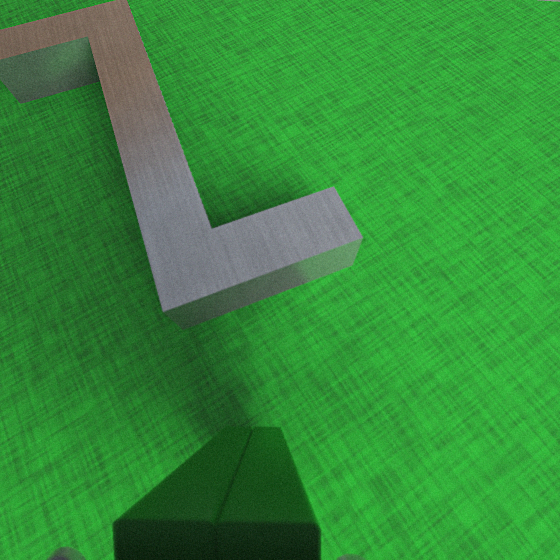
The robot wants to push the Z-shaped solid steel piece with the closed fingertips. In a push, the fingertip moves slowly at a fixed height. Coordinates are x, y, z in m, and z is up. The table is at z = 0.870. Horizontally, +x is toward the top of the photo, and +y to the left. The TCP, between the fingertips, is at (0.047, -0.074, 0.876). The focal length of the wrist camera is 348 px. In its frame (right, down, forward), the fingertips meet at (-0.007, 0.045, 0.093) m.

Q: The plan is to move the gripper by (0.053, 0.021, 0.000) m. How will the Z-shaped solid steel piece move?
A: It slides along with almost no turn.
